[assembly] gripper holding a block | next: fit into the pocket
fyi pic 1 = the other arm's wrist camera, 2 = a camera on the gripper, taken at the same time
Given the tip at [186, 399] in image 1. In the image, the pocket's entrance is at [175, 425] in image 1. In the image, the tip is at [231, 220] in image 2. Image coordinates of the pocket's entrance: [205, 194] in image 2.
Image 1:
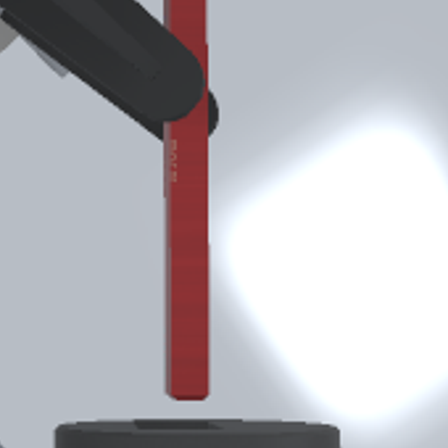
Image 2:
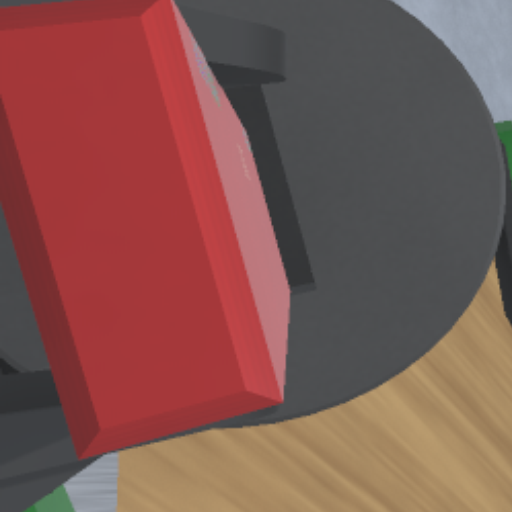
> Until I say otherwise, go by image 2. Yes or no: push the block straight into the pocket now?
Yes. It's lined up and straight, so push it straight in.
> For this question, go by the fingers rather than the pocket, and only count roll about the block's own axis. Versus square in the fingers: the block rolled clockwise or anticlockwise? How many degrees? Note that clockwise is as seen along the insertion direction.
Anticlockwise, 13.6 degrees
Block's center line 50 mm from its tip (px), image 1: [184, 120]
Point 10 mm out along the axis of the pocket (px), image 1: [175, 369]
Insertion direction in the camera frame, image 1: [0.00, 1.00, -0.06]
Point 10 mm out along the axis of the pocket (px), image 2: [198, 192]
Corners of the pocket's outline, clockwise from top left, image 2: [83, 89], [256, 66], [317, 289], [153, 328]
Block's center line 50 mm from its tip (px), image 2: [190, 220]
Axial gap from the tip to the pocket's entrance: 4.8 mm
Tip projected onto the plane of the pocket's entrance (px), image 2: [233, 220]
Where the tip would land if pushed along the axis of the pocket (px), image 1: [186, 426]
